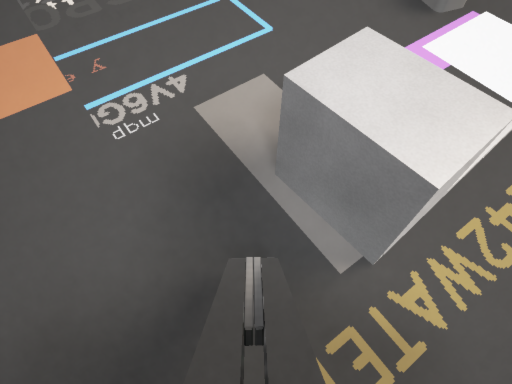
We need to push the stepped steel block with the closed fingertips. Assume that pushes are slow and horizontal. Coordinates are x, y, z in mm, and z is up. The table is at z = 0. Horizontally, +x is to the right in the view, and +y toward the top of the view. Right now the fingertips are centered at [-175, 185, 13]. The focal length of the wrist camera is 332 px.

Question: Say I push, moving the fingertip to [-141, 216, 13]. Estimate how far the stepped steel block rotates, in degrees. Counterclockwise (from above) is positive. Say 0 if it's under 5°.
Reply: 0

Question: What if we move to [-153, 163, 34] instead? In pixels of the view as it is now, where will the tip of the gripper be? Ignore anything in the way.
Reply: [355, 328]
